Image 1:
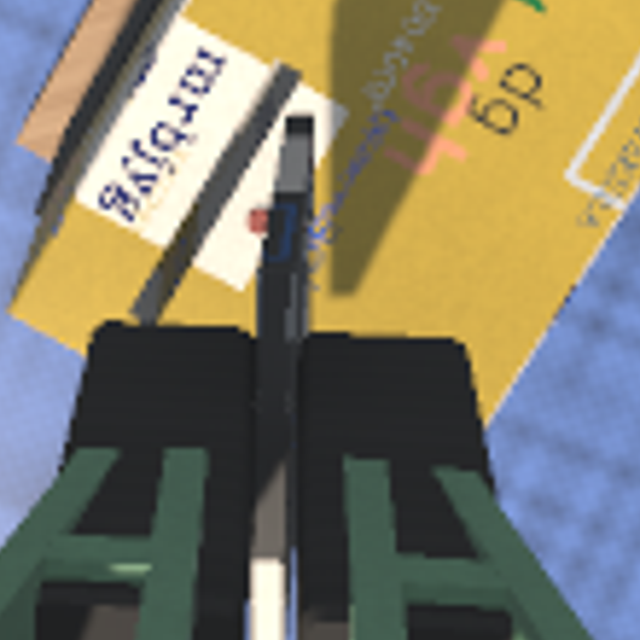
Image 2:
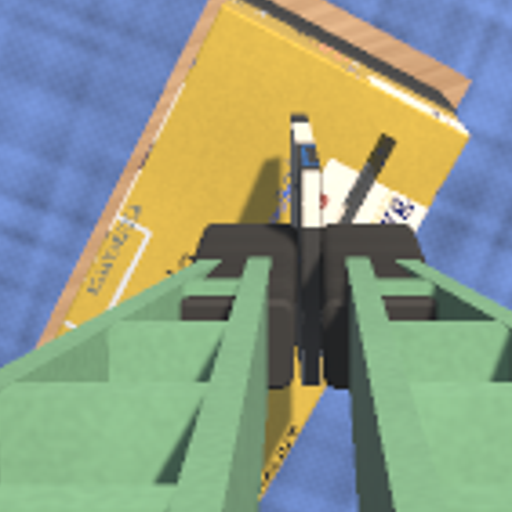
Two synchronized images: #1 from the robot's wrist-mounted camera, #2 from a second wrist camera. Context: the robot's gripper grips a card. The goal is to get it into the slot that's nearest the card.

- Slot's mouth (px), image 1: (214, 195)
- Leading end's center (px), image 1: (297, 268)
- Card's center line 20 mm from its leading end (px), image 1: (282, 381)
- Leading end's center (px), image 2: (298, 204)
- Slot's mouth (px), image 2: (347, 213)
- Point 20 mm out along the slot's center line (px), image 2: (351, 252)
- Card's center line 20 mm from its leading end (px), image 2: (305, 248)
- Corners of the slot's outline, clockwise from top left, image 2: (382, 132), (398, 140), (313, 292), (297, 284)
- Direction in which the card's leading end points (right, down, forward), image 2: [-0.05, -0.30, 0.95]
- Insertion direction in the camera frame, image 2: [0.01, -0.27, 0.96]
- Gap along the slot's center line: 6.7 mm
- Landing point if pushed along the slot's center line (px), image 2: (299, 193)
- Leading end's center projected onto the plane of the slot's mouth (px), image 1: (296, 234)
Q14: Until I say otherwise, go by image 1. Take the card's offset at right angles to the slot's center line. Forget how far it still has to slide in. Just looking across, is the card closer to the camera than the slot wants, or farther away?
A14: farther away
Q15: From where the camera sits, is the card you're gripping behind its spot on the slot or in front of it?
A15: Behind
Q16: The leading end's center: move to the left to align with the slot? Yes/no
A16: Yes
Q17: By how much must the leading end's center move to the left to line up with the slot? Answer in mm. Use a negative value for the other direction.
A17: 6.6
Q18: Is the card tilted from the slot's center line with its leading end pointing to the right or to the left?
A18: Right
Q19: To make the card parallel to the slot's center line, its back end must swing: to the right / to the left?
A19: Right
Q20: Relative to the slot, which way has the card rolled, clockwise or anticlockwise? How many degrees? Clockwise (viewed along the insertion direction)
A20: Anticlockwise, 28 degrees
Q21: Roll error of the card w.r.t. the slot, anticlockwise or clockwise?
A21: Anticlockwise
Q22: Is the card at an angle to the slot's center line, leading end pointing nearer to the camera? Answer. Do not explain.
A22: No
